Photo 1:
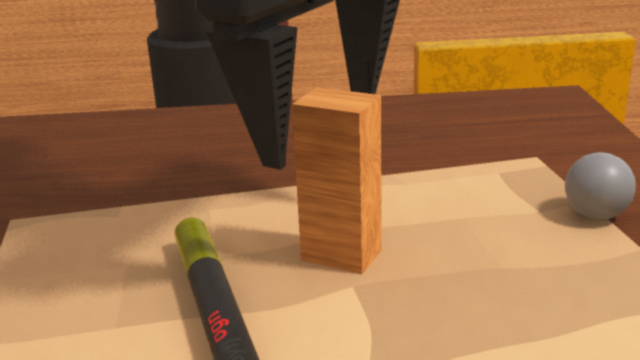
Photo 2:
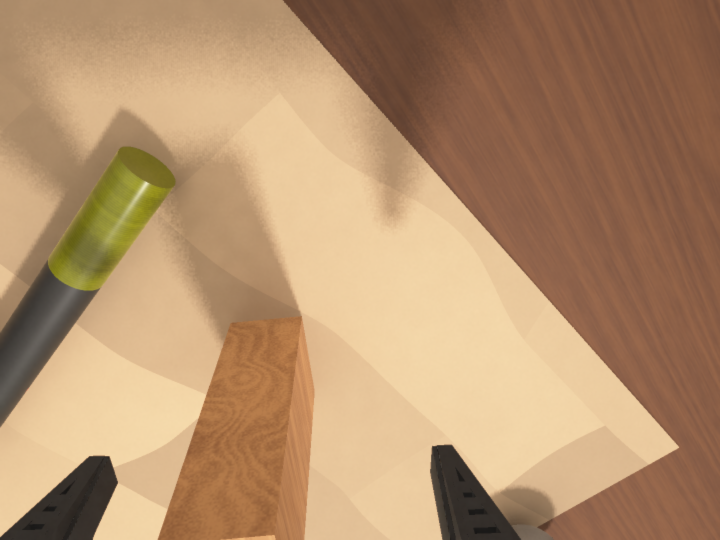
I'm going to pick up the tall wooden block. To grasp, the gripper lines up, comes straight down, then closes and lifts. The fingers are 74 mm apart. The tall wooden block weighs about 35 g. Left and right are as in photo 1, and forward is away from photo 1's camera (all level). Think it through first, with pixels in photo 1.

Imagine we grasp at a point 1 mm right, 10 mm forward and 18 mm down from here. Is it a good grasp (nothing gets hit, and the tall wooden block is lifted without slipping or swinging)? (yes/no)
Open fingertips: (284, 191) and (362, 134)
Their height above the table: 40 mm
Way in: clear.
The fingers overlap it by 39 mm from their tips.
Width at the pads: 25 mm
Once gripped, the pads press on it about 10° from head-on.
Weight: about 35 g
Center of mass: (339, 181), 15 mm horizontally from the middle of where it's gripped
The pads can hold that.
Answer: yes
